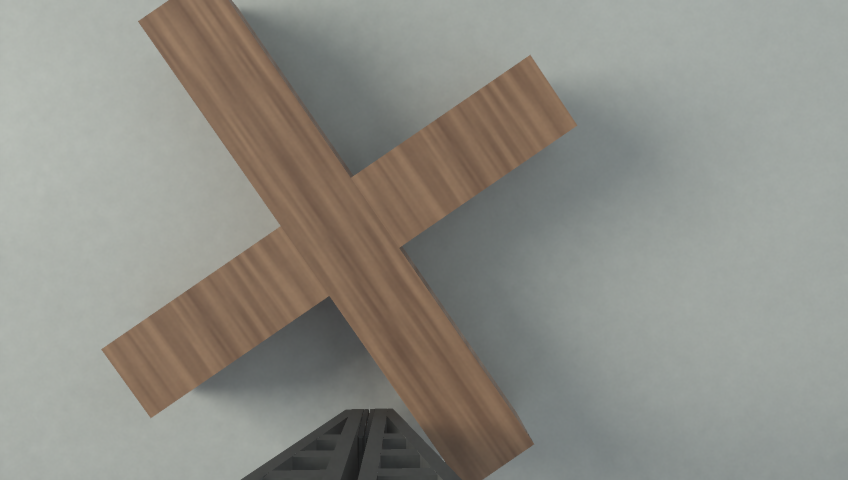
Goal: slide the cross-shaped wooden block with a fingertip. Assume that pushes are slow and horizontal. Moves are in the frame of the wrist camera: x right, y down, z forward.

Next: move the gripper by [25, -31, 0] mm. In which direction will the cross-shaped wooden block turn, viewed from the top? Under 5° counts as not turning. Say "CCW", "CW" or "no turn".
CCW

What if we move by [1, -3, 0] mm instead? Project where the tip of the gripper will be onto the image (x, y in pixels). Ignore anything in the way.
[374, 422]
